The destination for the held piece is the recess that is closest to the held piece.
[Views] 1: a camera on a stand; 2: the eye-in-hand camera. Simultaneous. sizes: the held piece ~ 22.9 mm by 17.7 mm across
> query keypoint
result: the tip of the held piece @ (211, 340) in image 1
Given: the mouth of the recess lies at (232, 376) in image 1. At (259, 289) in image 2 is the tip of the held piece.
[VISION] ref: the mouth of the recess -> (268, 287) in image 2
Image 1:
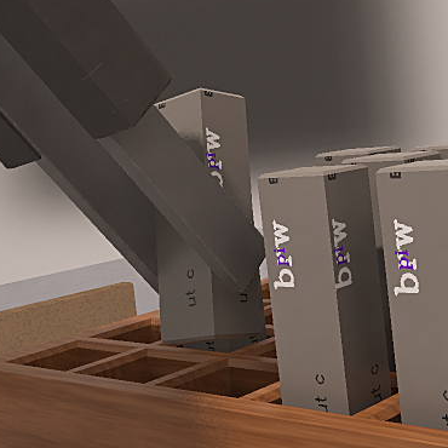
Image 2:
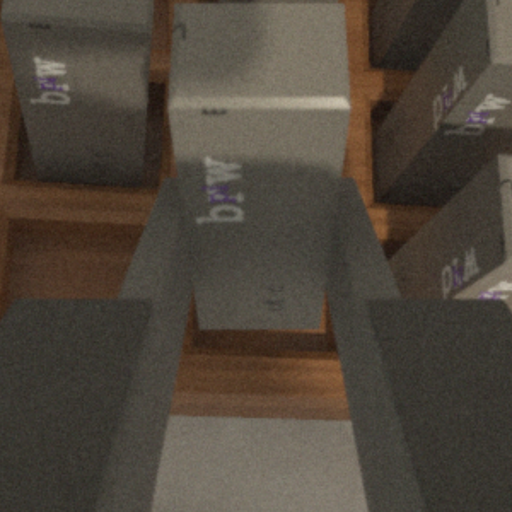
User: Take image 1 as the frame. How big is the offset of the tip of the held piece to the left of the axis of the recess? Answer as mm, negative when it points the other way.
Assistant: 4.8
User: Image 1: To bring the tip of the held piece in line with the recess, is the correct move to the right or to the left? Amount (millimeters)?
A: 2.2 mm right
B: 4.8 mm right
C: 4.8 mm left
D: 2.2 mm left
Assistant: B
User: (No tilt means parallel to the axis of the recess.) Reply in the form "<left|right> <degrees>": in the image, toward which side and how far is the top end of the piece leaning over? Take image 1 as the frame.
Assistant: right 3
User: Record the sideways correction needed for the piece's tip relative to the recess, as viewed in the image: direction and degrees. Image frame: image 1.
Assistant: Right, 3°
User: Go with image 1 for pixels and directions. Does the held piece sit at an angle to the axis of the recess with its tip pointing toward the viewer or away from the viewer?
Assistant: toward
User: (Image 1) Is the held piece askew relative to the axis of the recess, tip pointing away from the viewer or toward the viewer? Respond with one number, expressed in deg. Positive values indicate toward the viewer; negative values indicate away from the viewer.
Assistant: 14
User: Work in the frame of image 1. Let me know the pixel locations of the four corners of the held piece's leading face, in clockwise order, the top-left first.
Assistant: (166, 344), (215, 338), (256, 336), (207, 341)
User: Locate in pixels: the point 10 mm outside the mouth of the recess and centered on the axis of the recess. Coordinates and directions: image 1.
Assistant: (228, 342)
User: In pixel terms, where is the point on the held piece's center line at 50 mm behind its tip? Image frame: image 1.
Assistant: (201, 169)
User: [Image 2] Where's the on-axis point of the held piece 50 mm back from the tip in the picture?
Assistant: (259, 143)
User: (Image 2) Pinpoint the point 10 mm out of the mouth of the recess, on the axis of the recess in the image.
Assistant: (276, 275)
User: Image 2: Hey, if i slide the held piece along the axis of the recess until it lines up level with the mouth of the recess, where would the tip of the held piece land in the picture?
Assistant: (251, 302)
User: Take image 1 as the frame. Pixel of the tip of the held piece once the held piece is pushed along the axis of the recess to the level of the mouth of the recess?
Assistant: (215, 378)
